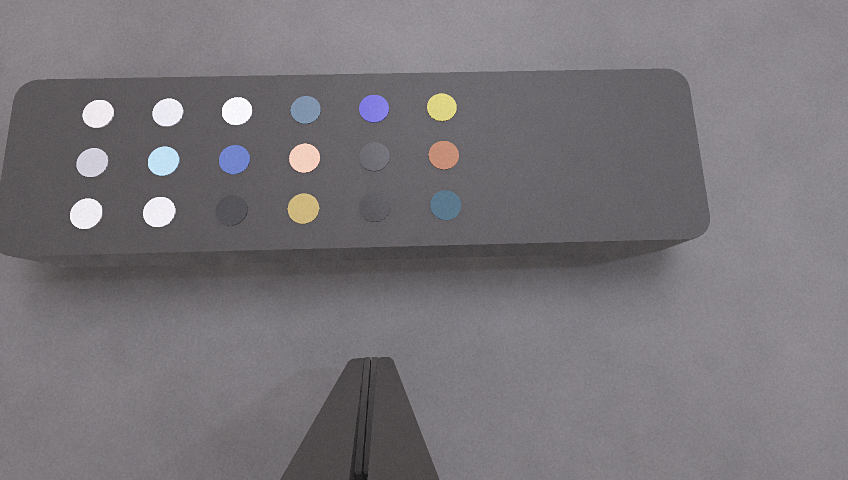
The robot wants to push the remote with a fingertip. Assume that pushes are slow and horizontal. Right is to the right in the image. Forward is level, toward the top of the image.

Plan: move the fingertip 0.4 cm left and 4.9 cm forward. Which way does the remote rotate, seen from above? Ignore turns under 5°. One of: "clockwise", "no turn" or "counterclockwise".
no turn
